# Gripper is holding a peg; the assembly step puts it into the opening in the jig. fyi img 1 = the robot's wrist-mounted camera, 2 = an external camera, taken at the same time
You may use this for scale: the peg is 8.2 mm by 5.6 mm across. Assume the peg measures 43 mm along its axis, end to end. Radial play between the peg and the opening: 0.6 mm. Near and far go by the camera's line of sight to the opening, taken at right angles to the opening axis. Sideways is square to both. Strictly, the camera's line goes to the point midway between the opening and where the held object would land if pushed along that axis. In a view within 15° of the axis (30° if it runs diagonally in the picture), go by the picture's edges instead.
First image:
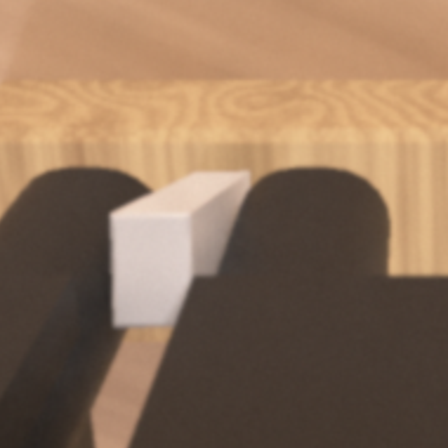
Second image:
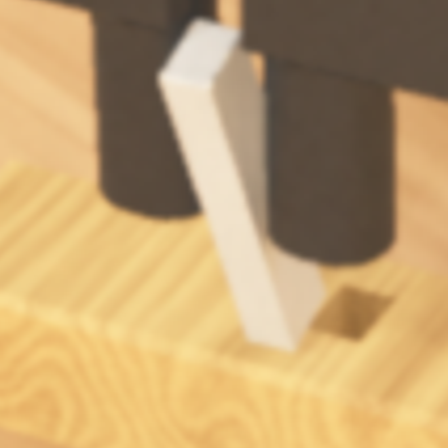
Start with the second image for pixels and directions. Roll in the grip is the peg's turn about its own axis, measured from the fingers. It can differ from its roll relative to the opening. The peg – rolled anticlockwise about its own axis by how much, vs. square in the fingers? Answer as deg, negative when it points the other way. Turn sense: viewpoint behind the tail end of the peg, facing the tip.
0

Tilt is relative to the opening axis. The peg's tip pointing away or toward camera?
away

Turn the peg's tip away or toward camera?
toward

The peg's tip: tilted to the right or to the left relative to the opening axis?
right

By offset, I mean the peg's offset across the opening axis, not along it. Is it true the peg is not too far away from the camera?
Yes

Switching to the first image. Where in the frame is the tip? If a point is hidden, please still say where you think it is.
x=224, y=209

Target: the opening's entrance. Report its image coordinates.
x=185, y=252

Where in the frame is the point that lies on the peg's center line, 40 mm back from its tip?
x=158, y=265

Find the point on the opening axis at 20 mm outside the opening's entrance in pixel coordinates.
x=147, y=345

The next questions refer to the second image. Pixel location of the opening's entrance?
x=351, y=313

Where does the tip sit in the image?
x=287, y=318

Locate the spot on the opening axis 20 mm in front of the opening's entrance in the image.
x=348, y=159

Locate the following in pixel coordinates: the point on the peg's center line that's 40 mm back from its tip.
x=207, y=72

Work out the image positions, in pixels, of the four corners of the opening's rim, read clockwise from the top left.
x=342, y=283, x=397, y=298, x=359, y=343, x=304, y=327

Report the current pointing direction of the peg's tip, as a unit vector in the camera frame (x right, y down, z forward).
[0.18, 0.72, 0.67]

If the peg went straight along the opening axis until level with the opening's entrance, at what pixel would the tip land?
x=287, y=329

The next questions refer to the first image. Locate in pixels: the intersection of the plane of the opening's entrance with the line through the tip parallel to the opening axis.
x=226, y=204
